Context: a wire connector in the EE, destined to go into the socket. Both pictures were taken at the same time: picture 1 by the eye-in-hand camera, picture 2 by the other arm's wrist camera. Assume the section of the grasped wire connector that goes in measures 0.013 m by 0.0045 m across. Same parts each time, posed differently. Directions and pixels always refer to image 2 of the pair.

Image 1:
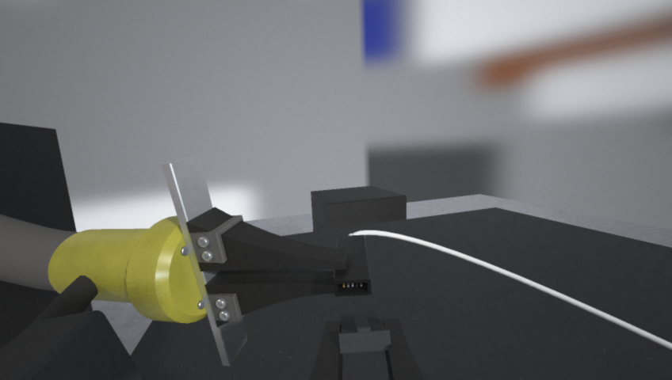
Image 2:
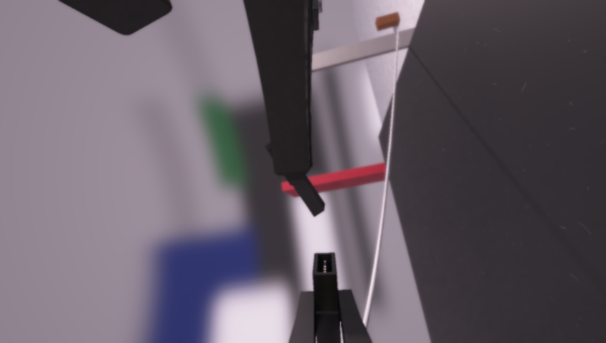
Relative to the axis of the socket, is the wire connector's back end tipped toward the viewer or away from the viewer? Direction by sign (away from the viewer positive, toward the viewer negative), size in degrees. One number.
6
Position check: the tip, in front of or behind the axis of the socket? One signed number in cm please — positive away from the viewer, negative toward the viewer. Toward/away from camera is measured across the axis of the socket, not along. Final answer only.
0.2
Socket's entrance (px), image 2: (324,262)
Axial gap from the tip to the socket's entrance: 1.9 cm

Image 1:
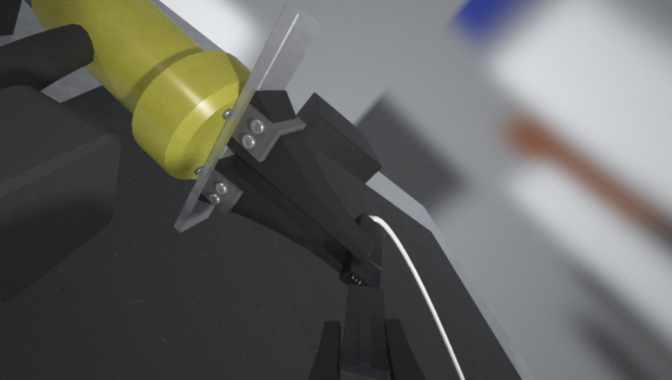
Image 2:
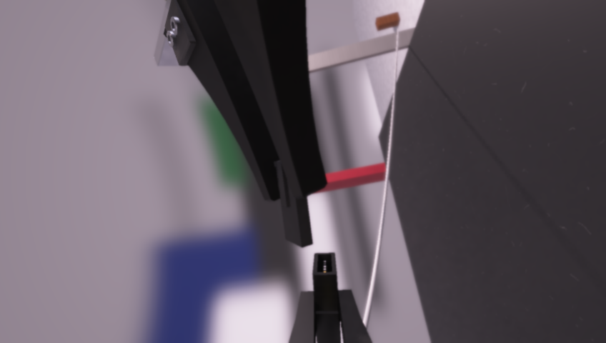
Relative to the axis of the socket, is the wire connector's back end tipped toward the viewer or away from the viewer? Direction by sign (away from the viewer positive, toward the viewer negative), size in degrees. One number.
4
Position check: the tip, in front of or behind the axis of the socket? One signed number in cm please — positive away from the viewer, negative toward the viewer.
-0.2
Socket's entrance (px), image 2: (324,262)
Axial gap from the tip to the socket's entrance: 0.9 cm

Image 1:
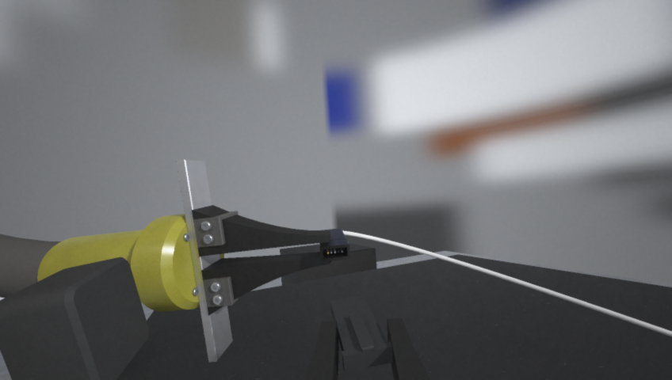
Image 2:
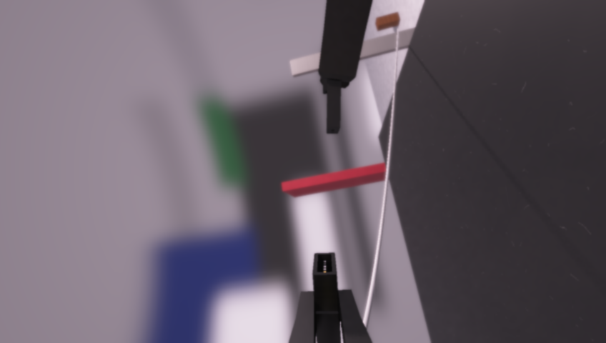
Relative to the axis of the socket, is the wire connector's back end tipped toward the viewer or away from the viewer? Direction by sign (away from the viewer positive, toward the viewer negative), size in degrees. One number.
5
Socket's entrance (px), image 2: (324,262)
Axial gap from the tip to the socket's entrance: 4.7 cm

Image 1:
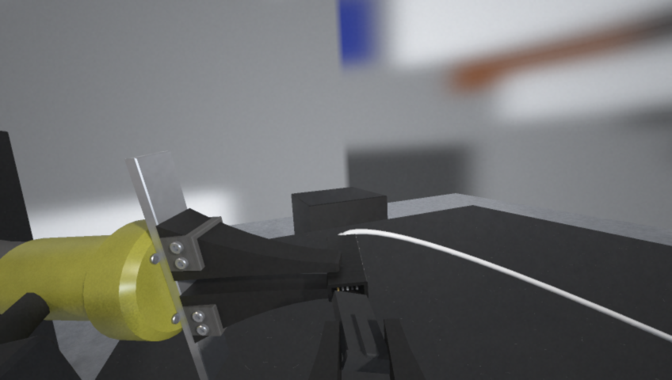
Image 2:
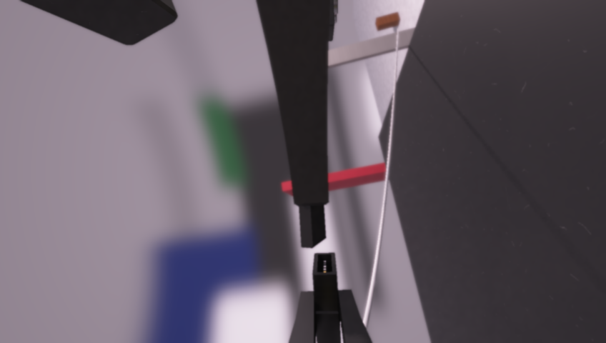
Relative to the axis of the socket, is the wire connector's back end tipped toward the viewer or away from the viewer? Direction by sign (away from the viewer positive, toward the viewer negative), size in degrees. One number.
6
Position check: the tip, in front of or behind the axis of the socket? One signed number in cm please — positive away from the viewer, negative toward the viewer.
0.0
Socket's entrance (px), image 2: (324,262)
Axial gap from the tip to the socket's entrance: 0.7 cm

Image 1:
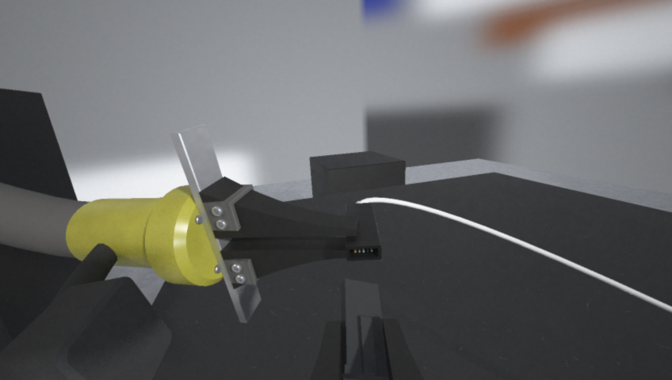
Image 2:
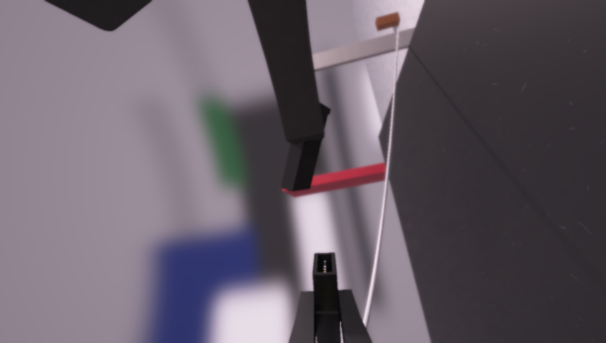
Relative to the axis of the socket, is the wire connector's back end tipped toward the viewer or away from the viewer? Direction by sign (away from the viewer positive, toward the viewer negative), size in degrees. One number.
-2
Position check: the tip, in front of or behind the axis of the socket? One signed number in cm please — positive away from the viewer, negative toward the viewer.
-0.2
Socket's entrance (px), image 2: (324,262)
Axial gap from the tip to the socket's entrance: 2.8 cm
